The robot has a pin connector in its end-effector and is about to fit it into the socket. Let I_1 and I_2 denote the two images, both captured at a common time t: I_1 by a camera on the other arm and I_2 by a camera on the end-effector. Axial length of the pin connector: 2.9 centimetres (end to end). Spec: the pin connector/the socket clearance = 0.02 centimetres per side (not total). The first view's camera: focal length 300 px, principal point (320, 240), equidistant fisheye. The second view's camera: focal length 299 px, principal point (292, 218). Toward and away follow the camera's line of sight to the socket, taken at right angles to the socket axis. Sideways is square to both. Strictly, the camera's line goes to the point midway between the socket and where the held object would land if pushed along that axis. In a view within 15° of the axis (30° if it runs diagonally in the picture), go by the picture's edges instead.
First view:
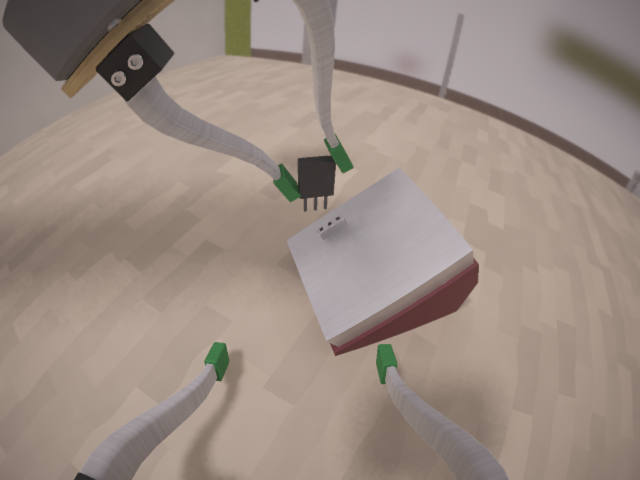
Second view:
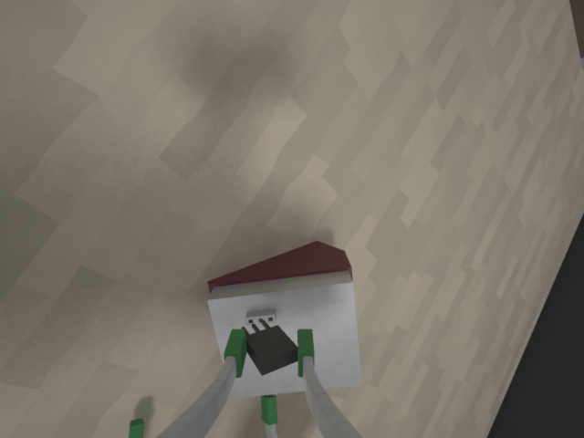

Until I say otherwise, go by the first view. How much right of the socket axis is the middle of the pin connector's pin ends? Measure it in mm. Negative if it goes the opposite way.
-1.2
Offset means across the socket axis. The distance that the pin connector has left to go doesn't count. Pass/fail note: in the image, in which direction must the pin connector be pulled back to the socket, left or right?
Right
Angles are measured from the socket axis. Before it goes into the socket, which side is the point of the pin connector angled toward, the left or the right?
It's angled toward the left.
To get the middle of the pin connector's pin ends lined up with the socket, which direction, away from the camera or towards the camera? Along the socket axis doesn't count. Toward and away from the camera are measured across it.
towards
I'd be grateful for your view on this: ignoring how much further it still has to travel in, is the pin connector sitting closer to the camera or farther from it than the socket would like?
farther
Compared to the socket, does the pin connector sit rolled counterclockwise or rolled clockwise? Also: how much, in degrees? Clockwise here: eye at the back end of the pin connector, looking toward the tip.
clockwise, 7°
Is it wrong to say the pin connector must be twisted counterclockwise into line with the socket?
No
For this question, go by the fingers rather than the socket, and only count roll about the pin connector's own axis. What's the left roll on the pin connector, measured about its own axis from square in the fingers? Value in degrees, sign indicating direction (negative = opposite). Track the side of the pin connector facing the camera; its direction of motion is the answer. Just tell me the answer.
-1
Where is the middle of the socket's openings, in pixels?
(329, 223)
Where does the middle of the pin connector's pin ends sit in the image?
(315, 209)
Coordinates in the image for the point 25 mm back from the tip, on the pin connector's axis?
(316, 167)
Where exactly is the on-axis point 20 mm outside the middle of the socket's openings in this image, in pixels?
(311, 200)
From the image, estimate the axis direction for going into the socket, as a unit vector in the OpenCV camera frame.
[0.44, 0.49, 0.75]
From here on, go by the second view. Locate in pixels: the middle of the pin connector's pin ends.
(253, 325)
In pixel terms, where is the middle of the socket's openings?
(260, 320)
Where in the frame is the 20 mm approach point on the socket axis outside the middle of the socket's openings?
(255, 347)
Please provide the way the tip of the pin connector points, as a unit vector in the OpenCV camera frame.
[-0.48, -0.19, 0.85]
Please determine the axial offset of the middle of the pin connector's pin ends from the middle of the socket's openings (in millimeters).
9.5 mm
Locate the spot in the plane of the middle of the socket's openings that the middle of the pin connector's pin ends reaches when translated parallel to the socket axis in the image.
(255, 313)
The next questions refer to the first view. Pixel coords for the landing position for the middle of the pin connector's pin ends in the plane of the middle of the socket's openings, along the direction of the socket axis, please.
(323, 219)
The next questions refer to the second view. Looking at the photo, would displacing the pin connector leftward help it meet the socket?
No
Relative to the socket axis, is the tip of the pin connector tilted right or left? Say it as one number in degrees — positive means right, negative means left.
-28
